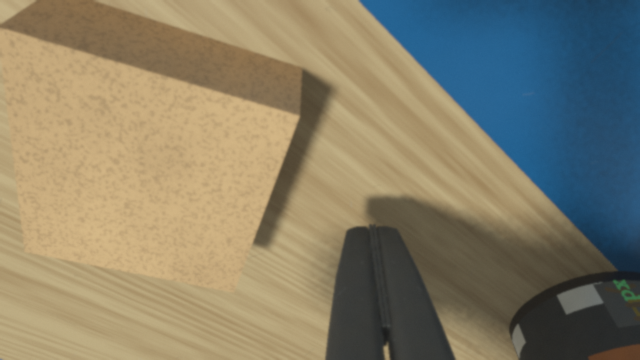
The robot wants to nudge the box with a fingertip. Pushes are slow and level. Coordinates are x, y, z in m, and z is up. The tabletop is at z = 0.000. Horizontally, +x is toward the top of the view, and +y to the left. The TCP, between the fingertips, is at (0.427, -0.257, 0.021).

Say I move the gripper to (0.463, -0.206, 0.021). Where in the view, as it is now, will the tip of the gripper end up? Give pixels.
(196, 145)

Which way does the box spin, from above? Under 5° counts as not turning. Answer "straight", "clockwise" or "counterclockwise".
counterclockwise

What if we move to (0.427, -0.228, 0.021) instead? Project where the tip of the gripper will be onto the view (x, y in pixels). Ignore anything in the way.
(282, 235)

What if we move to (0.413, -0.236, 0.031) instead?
(305, 285)

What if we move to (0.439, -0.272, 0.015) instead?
(417, 195)

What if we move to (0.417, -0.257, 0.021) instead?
(368, 253)

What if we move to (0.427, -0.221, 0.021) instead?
(260, 235)
